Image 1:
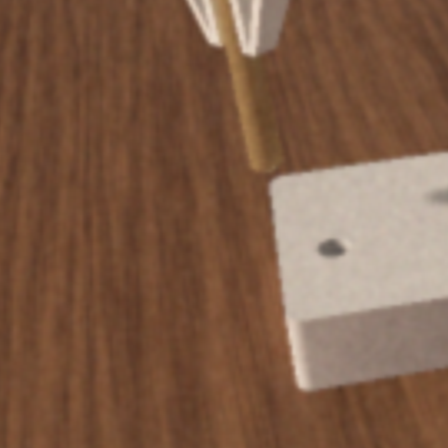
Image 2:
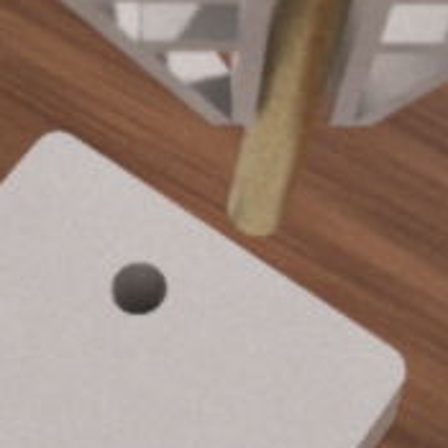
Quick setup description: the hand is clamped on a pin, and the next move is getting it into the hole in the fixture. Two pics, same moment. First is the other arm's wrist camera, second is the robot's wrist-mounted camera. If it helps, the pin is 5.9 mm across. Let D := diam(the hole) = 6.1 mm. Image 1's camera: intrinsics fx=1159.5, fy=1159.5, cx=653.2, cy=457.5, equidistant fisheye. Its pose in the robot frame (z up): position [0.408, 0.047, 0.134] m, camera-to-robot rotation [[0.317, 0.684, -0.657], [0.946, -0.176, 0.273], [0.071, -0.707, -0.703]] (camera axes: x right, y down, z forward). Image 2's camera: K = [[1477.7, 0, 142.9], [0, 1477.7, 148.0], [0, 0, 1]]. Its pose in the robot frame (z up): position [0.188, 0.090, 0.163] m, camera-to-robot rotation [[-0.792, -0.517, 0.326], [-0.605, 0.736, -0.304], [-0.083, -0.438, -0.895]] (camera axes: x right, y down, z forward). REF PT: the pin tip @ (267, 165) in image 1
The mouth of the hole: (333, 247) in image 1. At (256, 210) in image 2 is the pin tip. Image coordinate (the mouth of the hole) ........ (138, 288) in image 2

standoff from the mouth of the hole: 14 mm
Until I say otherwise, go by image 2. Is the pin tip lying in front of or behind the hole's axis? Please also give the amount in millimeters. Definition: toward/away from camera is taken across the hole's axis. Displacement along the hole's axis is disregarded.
behind, 1 mm
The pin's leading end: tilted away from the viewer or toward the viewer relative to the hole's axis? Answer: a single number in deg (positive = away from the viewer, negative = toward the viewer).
1.0
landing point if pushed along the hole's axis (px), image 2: (258, 262)
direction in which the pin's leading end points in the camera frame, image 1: [0.02, 0.76, 0.65]
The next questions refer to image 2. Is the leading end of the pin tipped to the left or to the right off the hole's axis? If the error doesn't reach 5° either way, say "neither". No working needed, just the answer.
left
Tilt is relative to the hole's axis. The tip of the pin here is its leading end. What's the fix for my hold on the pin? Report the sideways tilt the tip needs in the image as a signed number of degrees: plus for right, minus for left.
6.7°
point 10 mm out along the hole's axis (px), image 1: (328, 200)
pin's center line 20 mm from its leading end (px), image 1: (246, 63)
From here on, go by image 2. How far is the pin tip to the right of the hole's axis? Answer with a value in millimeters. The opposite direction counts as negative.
13
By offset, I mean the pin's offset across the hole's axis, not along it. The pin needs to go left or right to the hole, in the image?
Left
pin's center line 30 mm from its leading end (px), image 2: (295, 61)
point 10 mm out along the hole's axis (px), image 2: (130, 253)
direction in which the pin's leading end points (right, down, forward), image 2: [-0.04, 0.44, 0.90]
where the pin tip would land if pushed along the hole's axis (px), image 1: (277, 230)
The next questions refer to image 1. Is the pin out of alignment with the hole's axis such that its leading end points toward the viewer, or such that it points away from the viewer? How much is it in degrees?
toward, 5.5°
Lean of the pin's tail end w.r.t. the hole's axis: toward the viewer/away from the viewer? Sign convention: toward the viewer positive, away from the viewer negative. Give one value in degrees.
-5.5
